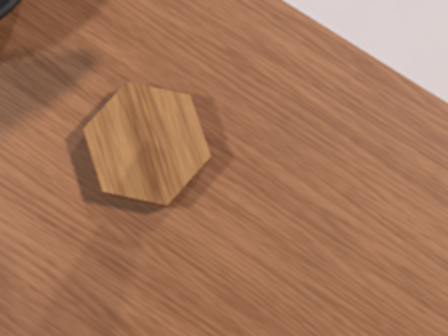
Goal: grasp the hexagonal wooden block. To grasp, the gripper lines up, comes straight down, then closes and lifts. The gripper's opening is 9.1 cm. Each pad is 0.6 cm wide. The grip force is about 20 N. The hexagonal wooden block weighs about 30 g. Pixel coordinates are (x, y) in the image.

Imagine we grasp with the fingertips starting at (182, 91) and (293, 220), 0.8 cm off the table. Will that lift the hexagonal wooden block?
No
